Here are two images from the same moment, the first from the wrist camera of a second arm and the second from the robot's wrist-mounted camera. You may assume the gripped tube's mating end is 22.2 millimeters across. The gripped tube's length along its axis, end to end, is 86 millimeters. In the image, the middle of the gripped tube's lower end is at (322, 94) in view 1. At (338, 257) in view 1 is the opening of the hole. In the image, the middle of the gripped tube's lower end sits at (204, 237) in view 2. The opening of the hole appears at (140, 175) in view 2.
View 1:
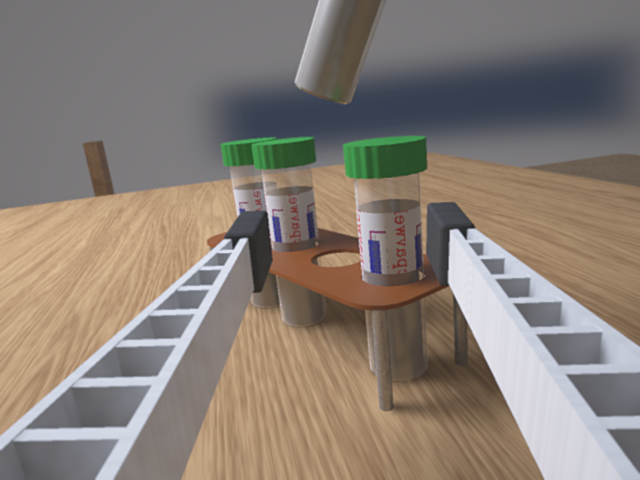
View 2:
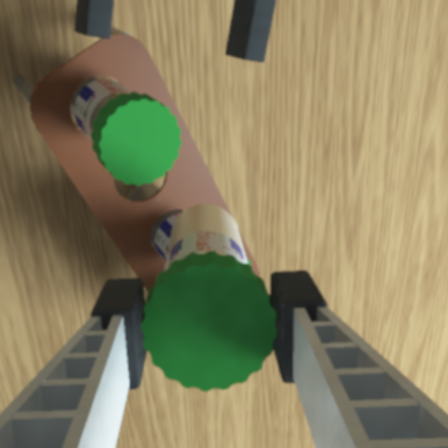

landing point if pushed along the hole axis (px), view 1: (338, 258)

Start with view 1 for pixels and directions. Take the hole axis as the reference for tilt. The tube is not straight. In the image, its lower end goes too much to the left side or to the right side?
left

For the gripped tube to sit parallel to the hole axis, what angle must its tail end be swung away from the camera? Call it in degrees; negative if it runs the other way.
+10
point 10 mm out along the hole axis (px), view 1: (335, 234)

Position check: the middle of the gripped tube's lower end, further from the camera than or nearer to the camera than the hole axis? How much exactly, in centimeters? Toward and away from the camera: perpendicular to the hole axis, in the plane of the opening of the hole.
0.10 cm nearer
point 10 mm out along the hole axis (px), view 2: (148, 183)
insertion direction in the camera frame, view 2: [-0.36, -0.50, 0.79]
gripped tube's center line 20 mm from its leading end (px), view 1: (339, 39)
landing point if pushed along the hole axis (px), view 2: (140, 173)
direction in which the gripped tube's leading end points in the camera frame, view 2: [0.04, -0.34, 0.94]

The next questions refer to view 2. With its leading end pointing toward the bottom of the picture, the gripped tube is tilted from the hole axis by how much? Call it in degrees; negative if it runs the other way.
+12

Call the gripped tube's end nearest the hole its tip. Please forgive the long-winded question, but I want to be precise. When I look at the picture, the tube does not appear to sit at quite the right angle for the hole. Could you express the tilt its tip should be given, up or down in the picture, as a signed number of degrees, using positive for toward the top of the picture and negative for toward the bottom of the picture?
+12°
